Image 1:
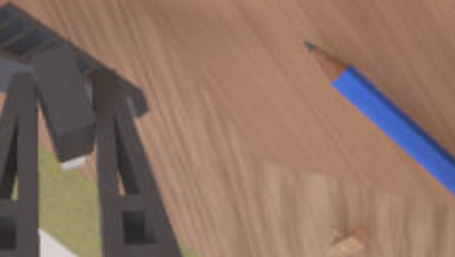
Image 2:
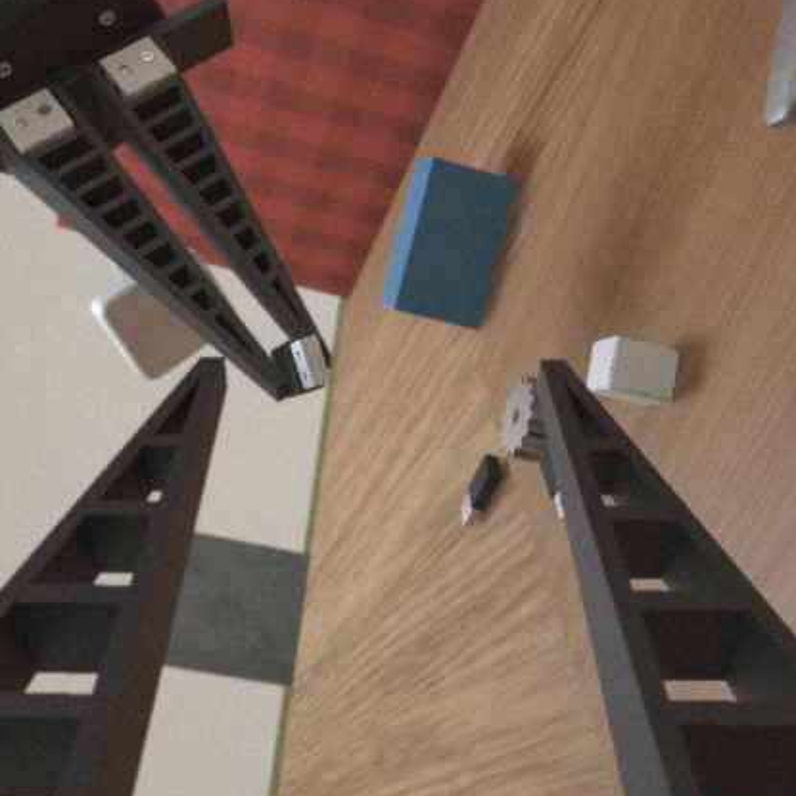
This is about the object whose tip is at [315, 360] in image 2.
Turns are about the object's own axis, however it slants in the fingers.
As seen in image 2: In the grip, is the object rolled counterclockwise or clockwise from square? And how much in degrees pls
clockwise, 16 degrees
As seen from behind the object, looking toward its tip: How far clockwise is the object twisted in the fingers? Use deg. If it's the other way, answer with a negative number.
-16
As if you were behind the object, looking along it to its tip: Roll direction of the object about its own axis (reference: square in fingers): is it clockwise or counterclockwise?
counterclockwise
